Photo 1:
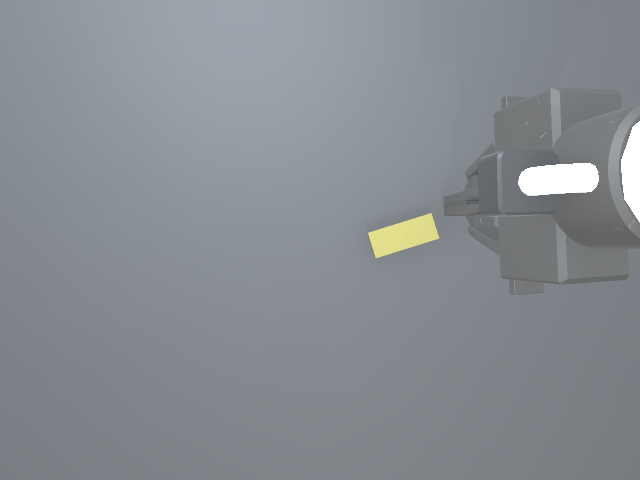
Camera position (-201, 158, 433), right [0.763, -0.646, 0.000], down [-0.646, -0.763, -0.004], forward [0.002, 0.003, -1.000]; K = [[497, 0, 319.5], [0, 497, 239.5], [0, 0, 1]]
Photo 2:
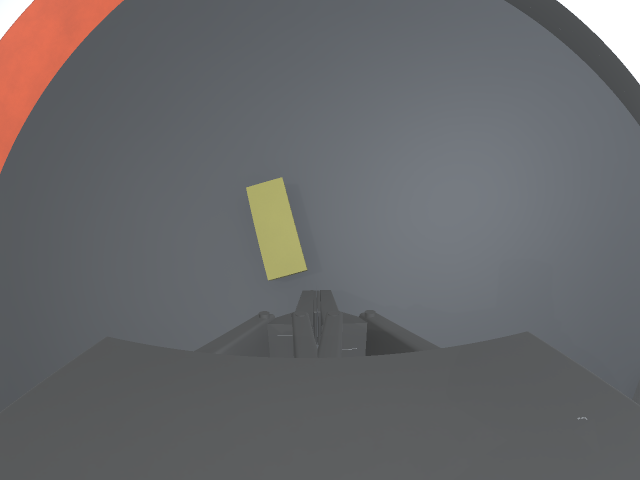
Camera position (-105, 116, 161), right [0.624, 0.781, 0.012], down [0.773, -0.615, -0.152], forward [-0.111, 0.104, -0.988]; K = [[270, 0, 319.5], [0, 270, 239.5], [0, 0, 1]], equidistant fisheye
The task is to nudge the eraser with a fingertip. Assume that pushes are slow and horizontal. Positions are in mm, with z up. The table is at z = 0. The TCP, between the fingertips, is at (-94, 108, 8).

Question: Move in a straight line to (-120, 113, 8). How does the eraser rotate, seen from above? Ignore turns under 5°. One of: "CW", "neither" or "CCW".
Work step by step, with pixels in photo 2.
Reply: The push goes from (317, 304) to (294, 263).
In photo 2, it goes mostly up.
The center of mass is at (276, 229).
The push's line passes through the center of mass.
Pushing up, through the center of mass, slides it with almost no turn.
Answer: neither

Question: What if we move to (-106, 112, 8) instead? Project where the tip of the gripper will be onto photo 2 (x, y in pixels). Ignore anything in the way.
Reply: (309, 282)

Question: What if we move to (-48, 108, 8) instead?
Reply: (365, 363)
